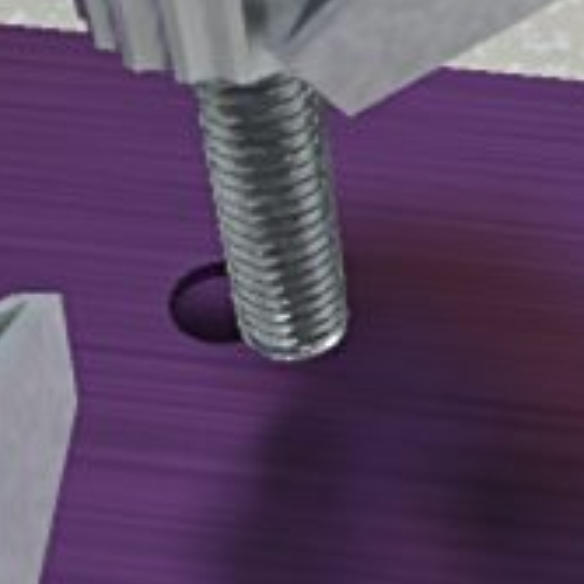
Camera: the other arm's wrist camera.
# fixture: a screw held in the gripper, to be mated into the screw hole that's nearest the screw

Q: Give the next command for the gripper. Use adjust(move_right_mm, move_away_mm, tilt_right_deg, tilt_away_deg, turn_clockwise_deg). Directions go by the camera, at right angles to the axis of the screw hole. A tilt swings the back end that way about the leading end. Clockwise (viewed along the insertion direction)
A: adjust(-6.4, 11.6, 3, -4, 0)
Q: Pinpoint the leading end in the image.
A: [294, 323]
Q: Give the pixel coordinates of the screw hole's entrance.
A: [223, 301]
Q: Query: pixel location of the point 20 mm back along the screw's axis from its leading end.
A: [268, 150]
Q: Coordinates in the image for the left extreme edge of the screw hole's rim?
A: [168, 307]
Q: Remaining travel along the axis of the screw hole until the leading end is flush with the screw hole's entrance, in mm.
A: 9.3 mm
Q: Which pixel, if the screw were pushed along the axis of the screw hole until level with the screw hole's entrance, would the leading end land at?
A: [298, 386]
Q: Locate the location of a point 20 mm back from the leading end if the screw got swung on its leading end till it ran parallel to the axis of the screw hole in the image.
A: [283, 161]
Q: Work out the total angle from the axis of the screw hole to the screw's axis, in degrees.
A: 5
